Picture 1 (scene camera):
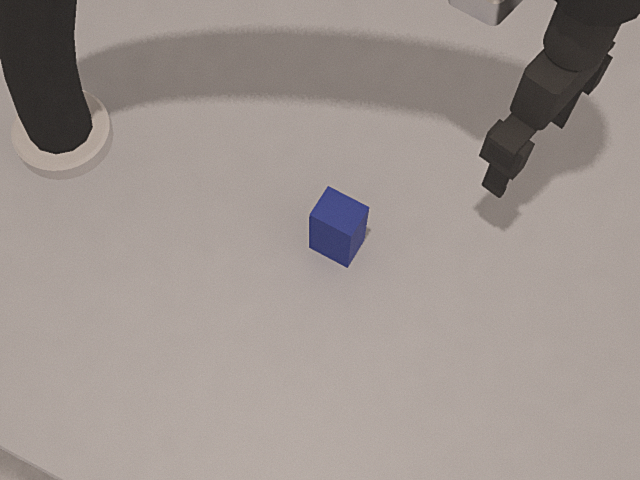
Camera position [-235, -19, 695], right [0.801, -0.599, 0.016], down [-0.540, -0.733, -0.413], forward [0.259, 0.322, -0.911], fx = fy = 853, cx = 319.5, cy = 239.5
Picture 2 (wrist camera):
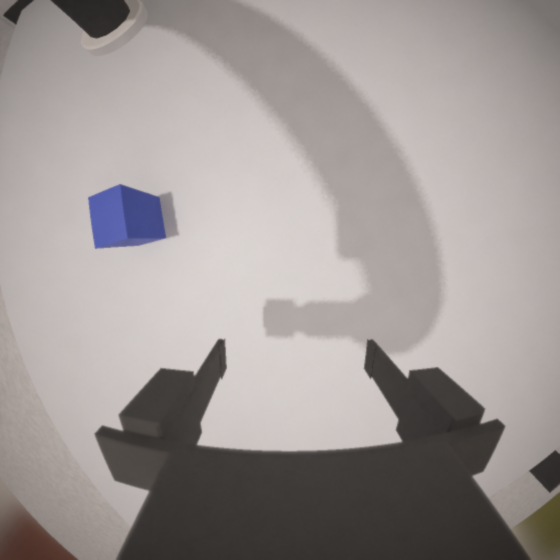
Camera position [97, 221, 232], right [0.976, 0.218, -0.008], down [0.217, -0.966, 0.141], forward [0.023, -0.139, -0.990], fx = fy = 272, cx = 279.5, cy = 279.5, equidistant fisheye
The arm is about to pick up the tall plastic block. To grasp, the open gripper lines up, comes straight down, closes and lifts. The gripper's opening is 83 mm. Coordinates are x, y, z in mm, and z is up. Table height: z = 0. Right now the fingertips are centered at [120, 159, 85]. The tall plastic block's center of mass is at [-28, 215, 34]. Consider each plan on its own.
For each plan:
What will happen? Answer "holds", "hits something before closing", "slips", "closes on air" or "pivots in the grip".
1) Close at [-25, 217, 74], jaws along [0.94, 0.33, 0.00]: closes on air
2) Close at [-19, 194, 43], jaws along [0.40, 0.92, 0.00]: slips
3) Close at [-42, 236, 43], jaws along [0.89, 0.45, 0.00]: holds
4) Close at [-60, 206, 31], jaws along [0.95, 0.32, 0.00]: hits something before closing
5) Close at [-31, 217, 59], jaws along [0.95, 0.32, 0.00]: holds
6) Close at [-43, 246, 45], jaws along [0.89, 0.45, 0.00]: closes on air
